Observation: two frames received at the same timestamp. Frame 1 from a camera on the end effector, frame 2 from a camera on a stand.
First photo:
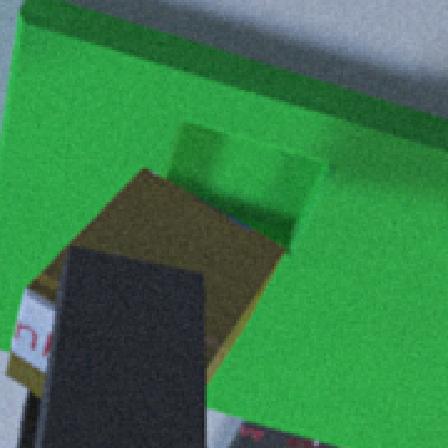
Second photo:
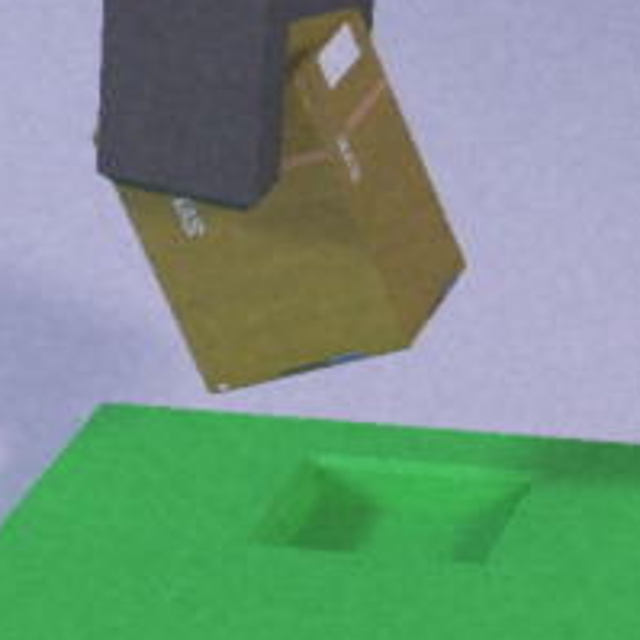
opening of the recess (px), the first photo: (239, 190)
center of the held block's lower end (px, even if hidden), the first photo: (197, 248)
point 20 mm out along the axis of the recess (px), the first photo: (225, 276)
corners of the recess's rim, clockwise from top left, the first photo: (183, 124), (329, 168), (289, 251), (155, 211)
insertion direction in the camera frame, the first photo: [0.15, -0.66, 0.73]
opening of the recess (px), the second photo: (395, 507)
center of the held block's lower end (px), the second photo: (340, 333)
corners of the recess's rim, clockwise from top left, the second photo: (313, 457), (532, 475), (481, 559), (255, 539)
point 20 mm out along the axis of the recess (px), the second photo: (382, 327)
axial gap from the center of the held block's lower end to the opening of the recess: 18.1 mm
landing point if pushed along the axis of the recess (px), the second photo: (353, 494)
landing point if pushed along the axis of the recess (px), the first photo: (212, 172)

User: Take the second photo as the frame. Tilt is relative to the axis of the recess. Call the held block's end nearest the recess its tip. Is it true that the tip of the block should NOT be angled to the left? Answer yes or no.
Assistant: no

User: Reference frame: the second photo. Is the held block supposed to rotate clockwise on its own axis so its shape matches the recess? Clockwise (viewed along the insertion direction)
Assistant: no

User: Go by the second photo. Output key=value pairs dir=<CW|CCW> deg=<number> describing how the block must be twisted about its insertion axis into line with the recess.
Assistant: dir=CCW deg=2.0

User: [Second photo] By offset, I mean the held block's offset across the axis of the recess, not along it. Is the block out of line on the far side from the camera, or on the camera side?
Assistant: On the far side from the camera, 3.6 mm.

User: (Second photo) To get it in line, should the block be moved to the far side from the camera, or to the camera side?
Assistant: To the camera side, 3.6 mm.

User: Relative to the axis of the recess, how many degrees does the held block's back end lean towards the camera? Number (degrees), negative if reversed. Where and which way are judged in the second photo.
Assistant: -5.0

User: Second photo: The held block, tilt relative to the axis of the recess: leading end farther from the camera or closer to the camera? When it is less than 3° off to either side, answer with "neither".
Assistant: closer

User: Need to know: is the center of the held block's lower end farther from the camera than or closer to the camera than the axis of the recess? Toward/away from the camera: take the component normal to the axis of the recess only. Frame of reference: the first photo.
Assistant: closer

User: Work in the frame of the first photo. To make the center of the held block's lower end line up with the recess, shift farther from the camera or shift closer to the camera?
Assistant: farther
